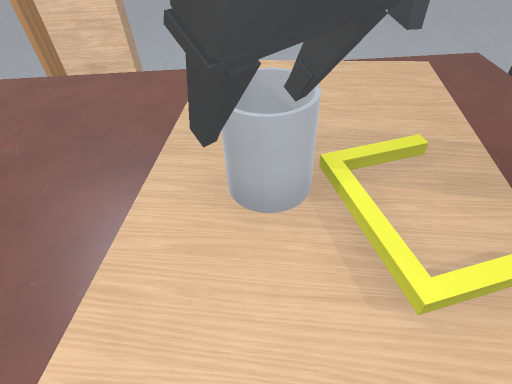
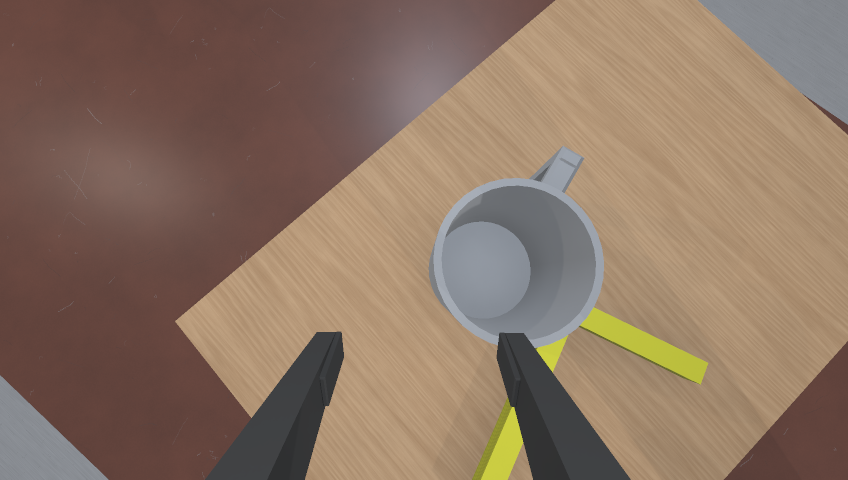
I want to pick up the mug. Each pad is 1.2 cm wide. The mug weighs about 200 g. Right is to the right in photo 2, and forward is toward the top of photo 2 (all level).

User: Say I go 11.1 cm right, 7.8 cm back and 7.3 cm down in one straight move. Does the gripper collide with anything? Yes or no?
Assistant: No
